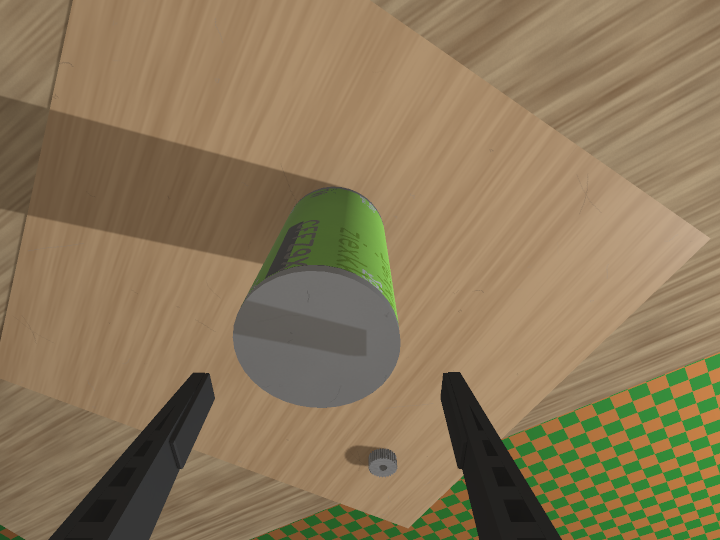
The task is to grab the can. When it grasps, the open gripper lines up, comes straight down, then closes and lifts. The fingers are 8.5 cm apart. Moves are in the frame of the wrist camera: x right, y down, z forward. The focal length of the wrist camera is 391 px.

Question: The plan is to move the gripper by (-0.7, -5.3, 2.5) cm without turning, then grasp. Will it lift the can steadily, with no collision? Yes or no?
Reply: No

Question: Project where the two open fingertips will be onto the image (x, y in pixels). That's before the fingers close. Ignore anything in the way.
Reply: (217, 248) and (413, 247)

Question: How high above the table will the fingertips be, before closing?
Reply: 9.1 cm
